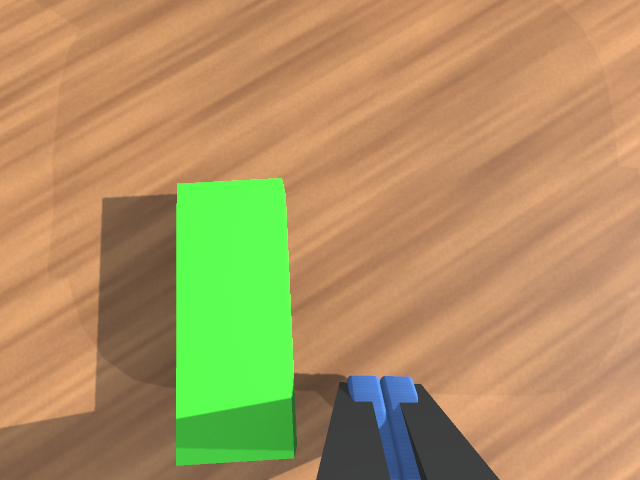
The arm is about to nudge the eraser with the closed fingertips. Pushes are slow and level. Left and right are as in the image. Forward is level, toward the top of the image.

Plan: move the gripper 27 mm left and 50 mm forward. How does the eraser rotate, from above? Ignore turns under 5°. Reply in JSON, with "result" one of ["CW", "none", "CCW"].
{"result": "CCW"}

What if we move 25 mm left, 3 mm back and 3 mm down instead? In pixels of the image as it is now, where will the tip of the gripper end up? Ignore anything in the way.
(258, 416)
